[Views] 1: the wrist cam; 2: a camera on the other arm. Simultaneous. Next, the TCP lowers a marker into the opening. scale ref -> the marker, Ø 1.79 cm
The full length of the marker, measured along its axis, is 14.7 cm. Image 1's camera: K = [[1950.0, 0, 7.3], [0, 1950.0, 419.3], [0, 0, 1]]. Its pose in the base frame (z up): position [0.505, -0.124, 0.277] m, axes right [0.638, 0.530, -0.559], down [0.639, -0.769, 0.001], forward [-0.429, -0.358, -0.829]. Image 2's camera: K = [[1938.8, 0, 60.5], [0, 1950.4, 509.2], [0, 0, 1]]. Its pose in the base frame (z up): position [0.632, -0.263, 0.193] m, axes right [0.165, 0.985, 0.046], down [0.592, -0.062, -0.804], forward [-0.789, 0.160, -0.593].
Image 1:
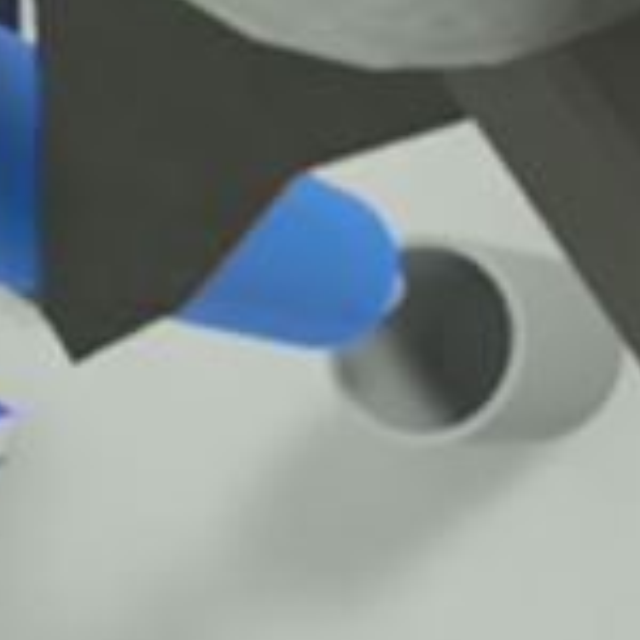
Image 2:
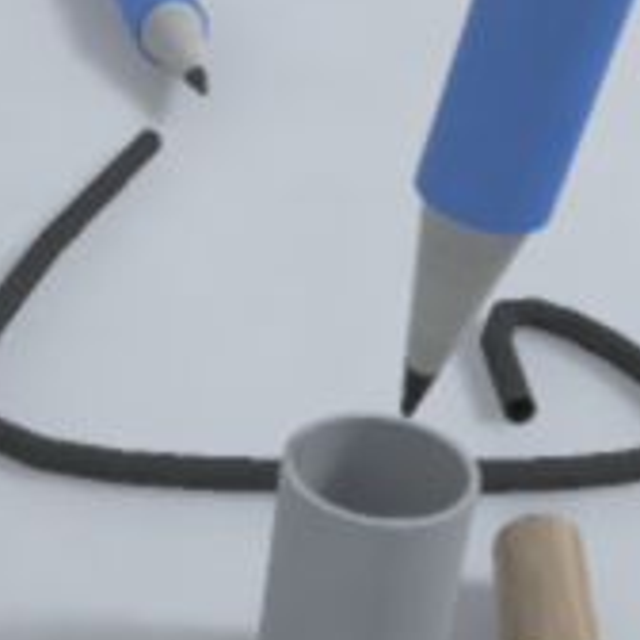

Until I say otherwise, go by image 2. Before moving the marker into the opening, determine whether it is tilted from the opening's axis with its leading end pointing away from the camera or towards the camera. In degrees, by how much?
2 degrees away

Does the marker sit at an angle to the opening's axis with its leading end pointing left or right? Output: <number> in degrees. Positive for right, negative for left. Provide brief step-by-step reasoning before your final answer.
Leading end at (406, 413)
50 mm back along its center line: (521, 86)
If it were straight, that would be at (468, 70)
The difference has a component of 55.1 px right
At about 8.37 px/mm, that's 55.1 / 8.37 = 6.6 mm
Its rear end leans asin(6.6 / 50) = 8° that way, so its leading end points left
=> -8

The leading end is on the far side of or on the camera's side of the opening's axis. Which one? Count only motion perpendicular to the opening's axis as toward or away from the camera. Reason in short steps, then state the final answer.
Image 2: leading end at (406, 413), opening at (381, 466)
Image 1: leading end at (400, 296), opening at (421, 339)
Let g be the gap along the axis, d the offset away from image 2's camera, and s the offset to the right in image 2
s ≈ 2.1 mm
In image 2 it looks 7.7 mm out along the axis: 0.83 g + 0.56 d = 7.7
In image 1 it looks -5.2 mm across the axis (down is positive): -0.84 d - 0.55 s = -5.2
Solving: g = 6.0 mm, d = 4.8 mm
=> Far side
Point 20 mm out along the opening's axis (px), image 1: (357, 333)
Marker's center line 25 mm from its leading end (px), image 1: (342, 276)
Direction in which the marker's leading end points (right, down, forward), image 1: [0.45, 0.03, 0.89]
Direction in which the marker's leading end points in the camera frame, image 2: [-0.17, 0.76, 0.63]
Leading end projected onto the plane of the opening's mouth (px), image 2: (399, 450)
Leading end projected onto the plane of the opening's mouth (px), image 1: (419, 298)

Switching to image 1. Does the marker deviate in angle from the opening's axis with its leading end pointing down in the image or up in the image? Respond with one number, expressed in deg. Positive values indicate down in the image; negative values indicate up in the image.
3

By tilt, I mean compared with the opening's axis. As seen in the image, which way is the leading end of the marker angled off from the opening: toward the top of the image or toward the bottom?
bottom
